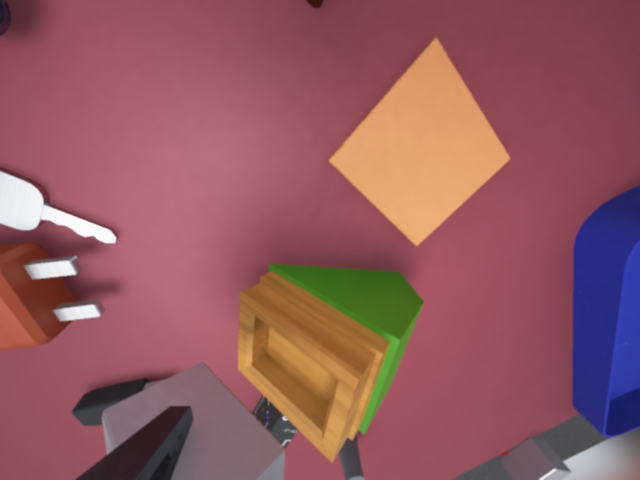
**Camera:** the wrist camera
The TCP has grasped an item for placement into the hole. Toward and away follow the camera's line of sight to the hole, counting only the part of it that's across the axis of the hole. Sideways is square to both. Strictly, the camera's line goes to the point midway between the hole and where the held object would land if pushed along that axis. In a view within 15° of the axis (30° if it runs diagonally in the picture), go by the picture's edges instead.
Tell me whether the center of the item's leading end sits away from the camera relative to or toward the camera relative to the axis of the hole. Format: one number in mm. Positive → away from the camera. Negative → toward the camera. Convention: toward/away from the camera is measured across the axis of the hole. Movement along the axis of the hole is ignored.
-5.9

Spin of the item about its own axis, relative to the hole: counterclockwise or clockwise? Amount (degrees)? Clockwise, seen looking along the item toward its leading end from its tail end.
Counterclockwise, 10.8 deg

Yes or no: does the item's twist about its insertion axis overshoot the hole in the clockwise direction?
No

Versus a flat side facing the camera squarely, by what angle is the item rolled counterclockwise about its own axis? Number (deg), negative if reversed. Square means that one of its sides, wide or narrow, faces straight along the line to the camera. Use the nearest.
35.2
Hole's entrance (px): (283, 372)
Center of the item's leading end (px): (237, 438)
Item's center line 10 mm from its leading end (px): (205, 464)
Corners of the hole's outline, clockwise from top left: (251, 316), (333, 380), (319, 435), (248, 367)
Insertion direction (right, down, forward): [0.59, -0.23, 0.77]
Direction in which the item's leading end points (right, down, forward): [0.64, -0.11, 0.76]
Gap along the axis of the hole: 27.9 mm
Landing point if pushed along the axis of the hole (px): (297, 378)
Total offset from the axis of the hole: 8.0 mm
